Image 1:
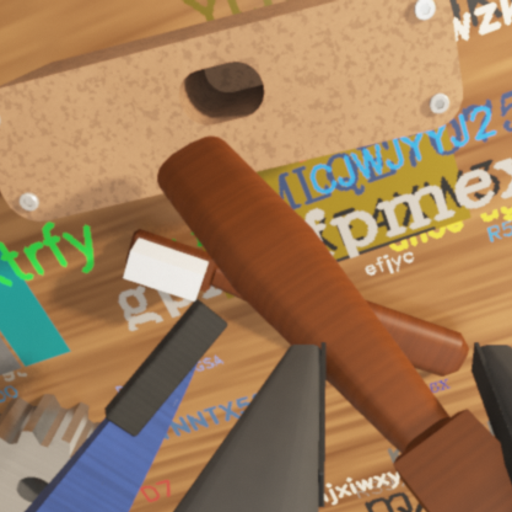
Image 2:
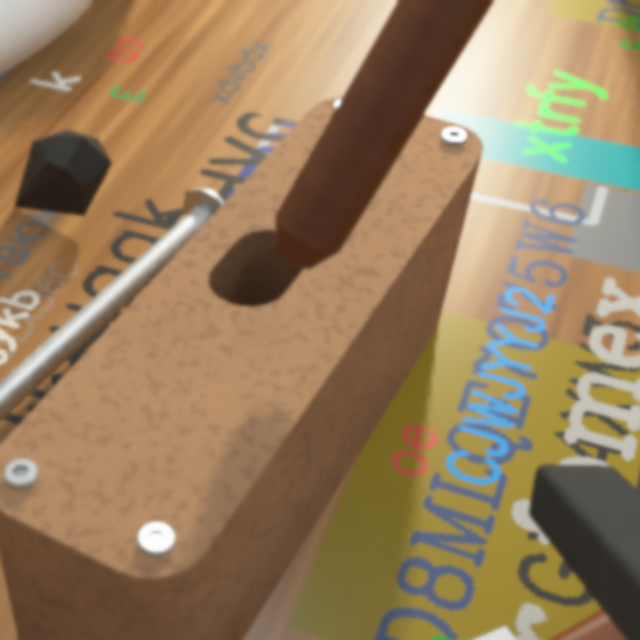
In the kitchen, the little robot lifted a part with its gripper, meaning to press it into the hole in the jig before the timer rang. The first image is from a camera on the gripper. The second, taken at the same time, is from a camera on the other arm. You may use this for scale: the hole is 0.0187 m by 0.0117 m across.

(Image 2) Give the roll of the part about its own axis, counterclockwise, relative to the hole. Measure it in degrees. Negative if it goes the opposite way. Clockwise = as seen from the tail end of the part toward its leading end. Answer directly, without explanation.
9
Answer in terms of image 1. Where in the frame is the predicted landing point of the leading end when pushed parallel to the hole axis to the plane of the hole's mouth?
(197, 143)
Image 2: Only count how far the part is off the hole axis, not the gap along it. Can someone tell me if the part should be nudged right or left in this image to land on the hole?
It should be nudged left.
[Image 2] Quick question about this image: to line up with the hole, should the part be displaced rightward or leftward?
It should be displaced leftward.
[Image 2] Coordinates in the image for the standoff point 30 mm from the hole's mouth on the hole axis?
(274, 76)
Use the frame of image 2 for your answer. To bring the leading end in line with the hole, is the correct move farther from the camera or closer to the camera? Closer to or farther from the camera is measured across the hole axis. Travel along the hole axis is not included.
farther
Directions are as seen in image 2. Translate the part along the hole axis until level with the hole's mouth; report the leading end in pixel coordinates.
(288, 321)
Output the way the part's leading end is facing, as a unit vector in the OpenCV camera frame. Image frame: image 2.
[-0.42, 0.75, 0.50]
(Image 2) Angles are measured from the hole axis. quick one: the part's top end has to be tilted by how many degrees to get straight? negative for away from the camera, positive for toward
+19°
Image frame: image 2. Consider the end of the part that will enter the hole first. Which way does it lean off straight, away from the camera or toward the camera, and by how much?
Toward the camera, 19°
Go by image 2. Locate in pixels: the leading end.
(296, 253)
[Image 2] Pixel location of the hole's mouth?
(259, 266)
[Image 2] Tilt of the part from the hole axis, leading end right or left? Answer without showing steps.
left
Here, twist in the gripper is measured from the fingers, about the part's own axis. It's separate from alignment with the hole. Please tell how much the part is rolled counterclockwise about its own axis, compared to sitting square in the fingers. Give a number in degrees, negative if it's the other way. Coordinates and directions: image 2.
20
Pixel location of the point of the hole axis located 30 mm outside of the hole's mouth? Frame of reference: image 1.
(198, 129)
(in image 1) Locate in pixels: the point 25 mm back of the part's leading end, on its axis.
(235, 214)
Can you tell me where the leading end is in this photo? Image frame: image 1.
(187, 159)
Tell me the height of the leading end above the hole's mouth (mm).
12
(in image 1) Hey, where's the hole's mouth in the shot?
(221, 94)
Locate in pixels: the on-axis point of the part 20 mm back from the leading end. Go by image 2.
(380, 112)
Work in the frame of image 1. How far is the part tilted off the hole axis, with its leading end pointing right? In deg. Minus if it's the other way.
-29
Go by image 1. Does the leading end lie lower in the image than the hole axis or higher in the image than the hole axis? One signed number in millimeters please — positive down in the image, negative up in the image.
11
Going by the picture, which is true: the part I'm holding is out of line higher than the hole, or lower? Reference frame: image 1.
lower
